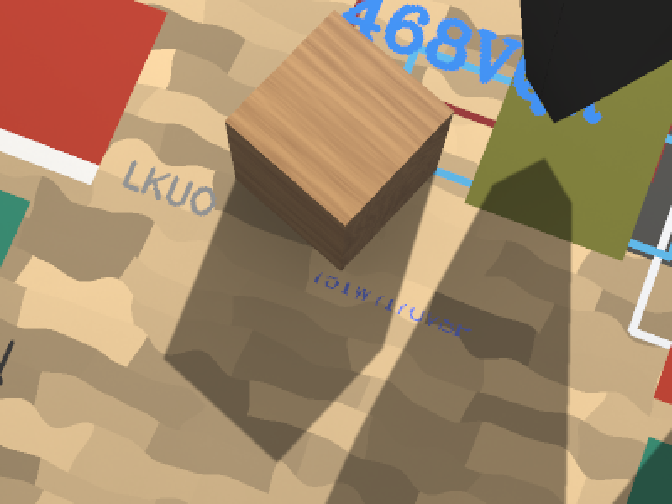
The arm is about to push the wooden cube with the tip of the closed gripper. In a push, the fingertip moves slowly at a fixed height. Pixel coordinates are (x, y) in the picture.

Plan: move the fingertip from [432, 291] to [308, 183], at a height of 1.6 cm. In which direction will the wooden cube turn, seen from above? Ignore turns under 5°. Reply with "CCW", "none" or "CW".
CW
